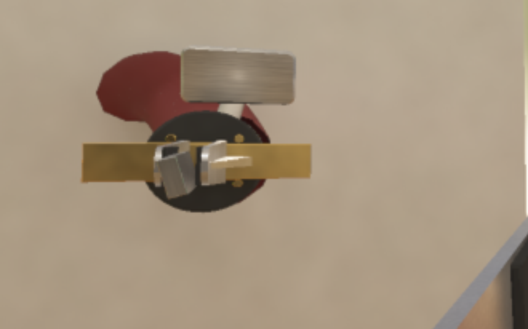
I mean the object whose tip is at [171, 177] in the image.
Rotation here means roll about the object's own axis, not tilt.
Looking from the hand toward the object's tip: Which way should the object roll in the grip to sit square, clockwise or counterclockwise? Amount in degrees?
16° counterclockwise
